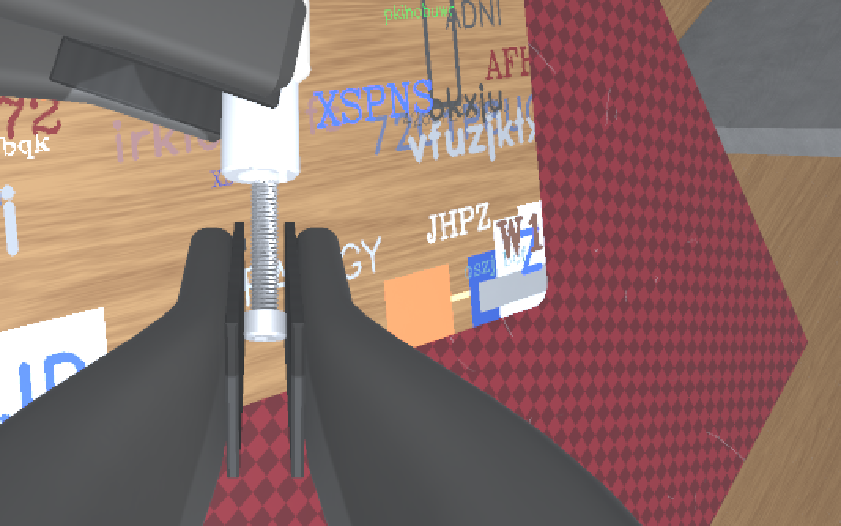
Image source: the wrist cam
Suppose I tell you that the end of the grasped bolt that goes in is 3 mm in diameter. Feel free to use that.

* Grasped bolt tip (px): [264, 183]
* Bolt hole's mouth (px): [260, 176]
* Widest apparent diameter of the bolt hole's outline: 37 px
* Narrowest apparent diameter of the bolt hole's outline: 9 px
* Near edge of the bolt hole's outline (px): [260, 171]
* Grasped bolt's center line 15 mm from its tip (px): [264, 322]
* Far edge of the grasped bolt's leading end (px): [264, 187]
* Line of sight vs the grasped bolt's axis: 71°
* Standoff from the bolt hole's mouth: 1.7 mm
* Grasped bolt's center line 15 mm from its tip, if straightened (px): [264, 324]
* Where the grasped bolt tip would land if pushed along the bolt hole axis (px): [264, 168]
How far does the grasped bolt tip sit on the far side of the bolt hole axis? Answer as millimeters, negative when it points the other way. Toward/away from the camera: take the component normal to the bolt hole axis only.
-3.5
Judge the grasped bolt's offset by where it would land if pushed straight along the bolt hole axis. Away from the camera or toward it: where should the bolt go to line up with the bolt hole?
Away from it
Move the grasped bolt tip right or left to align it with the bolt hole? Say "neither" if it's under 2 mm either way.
neither
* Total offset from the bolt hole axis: 3.6 mm
